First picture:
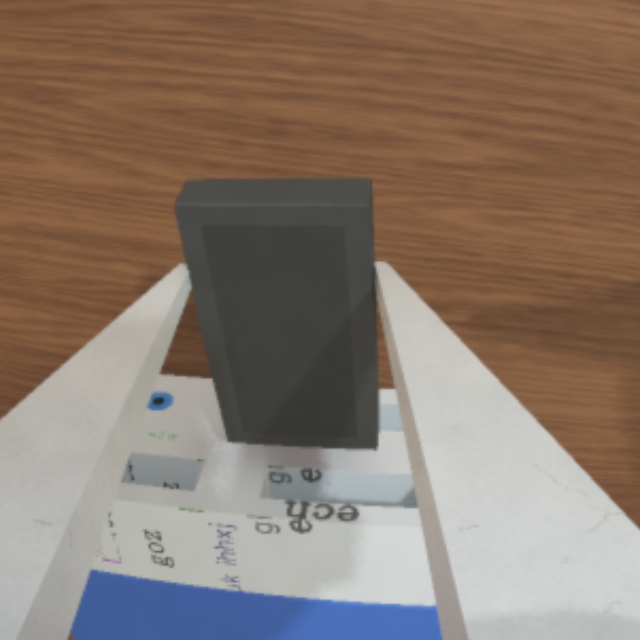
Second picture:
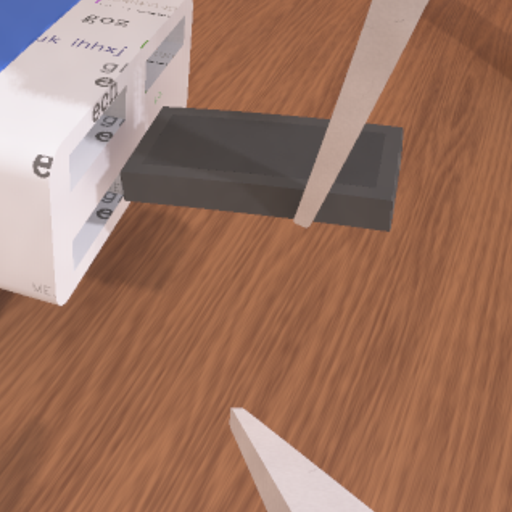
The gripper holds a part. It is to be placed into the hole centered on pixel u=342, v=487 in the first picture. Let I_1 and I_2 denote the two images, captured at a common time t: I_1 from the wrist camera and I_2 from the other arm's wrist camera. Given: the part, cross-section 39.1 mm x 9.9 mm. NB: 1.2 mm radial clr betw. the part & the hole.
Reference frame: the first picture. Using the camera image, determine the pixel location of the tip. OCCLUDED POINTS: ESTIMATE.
[304, 433]
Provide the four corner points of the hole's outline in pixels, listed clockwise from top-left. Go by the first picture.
[268, 465], [423, 475], [422, 508], [259, 497]
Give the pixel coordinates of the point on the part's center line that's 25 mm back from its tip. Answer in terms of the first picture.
[295, 367]
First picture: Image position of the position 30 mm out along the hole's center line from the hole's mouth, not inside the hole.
[341, 398]
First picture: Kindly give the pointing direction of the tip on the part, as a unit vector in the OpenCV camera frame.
[0.07, 0.83, 0.56]
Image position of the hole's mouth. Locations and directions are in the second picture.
[99, 136]
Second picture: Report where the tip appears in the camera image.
[144, 150]
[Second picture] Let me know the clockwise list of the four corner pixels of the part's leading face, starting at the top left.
[162, 106], [165, 133], [123, 200], [119, 171]
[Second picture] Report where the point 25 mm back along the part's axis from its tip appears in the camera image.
[224, 157]
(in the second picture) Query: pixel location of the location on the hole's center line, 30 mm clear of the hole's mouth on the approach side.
[200, 159]
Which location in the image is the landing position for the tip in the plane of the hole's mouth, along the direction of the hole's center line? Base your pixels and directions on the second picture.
[113, 144]
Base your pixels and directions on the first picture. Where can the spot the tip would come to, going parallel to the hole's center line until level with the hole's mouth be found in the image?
[305, 460]
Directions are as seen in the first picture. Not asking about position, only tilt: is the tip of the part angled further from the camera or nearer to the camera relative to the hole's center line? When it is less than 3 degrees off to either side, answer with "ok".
further
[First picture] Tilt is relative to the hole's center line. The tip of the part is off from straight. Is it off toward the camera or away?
away
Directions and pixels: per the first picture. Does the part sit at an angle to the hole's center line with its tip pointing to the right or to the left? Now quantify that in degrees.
3 degrees right
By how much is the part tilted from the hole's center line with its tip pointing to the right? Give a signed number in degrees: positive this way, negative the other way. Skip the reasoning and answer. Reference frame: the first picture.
3
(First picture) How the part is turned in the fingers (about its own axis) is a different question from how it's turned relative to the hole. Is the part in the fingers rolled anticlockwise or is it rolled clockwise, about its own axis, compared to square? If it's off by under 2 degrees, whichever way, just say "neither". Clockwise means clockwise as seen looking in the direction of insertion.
clockwise
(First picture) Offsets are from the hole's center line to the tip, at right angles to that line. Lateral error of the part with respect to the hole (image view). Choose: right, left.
Left
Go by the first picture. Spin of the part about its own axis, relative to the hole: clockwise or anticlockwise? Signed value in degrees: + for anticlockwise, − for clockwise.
0
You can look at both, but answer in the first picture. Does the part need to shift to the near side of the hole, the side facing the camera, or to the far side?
near
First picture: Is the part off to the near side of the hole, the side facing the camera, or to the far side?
far
